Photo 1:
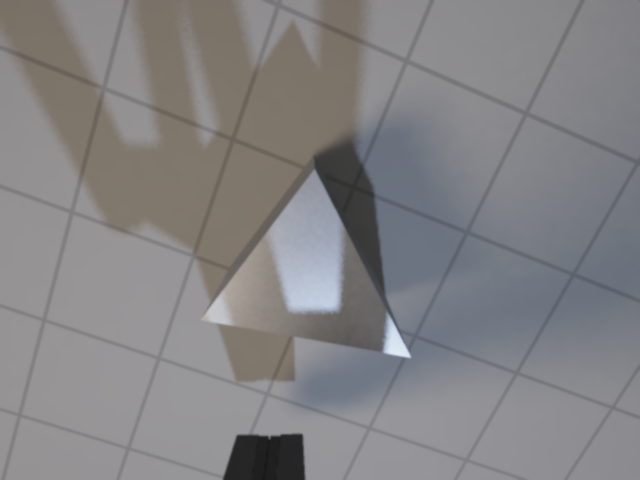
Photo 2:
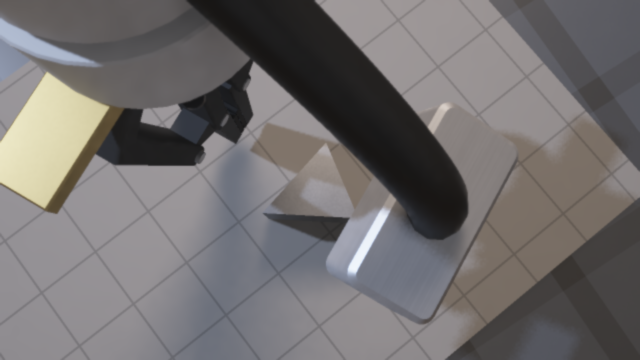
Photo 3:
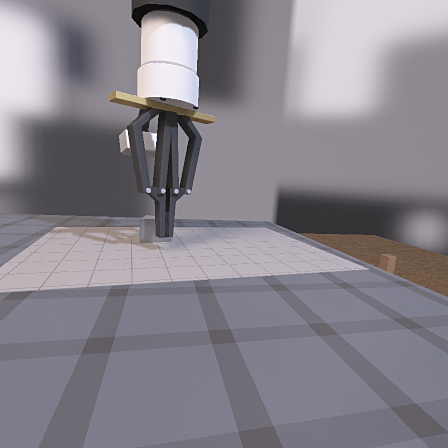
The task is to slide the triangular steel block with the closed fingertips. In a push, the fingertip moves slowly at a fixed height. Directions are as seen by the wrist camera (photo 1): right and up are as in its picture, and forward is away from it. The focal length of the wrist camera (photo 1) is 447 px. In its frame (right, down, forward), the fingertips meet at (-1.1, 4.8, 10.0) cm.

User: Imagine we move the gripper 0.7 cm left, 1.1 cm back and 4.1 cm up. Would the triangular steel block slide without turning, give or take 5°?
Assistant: No.

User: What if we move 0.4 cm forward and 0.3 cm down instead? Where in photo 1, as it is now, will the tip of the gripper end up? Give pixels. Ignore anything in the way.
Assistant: (272, 456)
